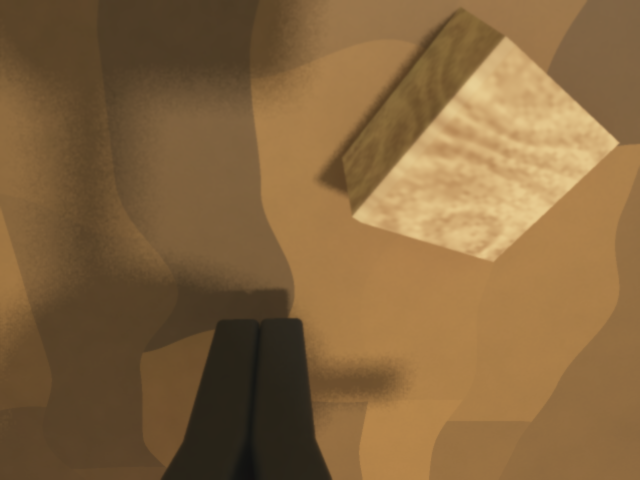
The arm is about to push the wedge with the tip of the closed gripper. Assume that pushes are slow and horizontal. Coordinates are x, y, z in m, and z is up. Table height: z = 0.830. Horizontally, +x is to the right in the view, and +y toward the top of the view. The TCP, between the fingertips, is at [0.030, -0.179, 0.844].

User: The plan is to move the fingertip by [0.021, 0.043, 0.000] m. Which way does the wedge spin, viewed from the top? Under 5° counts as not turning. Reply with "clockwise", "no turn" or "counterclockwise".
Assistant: clockwise
